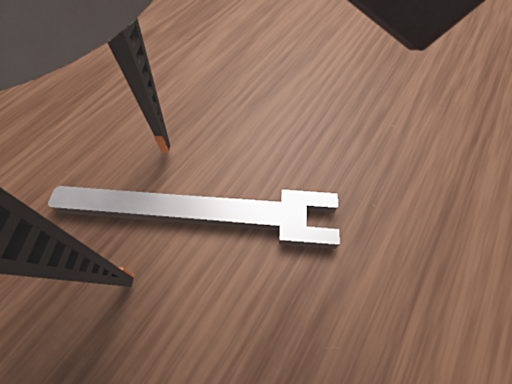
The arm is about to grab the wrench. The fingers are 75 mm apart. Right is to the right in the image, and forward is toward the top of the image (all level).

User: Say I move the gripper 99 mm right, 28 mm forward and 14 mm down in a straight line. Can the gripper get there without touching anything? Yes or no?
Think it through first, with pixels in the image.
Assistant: Path of the gripper's tip: (149, 207) to (317, 178)
Height above the table: 4 mm to -10 mm
After 33 mm, a finger hits the table at (191, 260).
Answer: No
